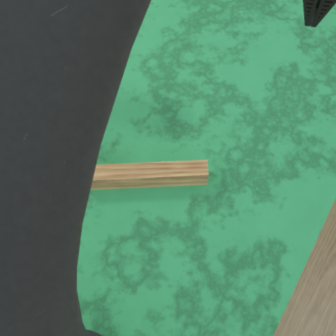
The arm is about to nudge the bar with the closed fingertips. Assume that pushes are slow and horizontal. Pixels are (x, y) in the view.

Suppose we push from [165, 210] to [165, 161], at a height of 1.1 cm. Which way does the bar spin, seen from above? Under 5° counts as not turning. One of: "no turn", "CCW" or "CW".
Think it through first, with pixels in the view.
In the view, it goes mostly up.
The center of mass is at [146, 175].
The push's line passes right of the center of mass.
Pushing up, right of the center of mass, turns it counterclockwise.
Answer: CCW
